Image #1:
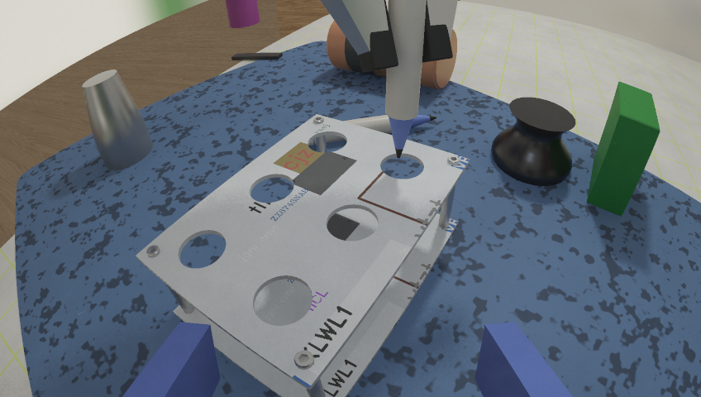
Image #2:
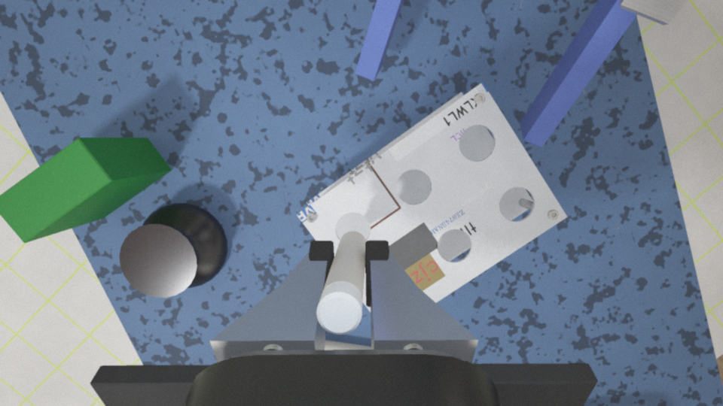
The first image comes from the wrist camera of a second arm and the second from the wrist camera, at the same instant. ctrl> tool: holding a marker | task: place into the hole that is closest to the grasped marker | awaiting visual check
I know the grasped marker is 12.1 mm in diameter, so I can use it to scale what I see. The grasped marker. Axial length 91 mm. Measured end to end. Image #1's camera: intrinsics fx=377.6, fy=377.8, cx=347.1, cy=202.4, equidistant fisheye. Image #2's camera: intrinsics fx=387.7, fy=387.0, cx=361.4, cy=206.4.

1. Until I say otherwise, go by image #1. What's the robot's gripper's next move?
It's lined up and straight, so push it straight in.

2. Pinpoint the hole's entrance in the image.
(402, 165)

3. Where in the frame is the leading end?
(398, 157)

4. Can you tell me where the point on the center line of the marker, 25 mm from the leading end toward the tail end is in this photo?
(402, 100)

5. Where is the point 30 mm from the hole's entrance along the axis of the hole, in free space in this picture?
(404, 98)

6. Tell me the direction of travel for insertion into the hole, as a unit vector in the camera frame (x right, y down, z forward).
[0.05, 0.75, 0.66]

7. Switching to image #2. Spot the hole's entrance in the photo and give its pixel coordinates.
(353, 229)

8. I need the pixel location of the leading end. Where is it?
(355, 233)

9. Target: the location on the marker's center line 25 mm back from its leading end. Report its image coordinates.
(352, 247)

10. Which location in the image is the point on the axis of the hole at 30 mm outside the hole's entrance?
(351, 245)

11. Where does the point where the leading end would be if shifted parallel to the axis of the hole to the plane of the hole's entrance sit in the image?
(355, 231)

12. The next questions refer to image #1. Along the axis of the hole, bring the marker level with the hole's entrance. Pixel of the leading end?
(398, 164)

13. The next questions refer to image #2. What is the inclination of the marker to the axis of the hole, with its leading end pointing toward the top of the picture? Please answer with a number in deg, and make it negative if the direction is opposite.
0
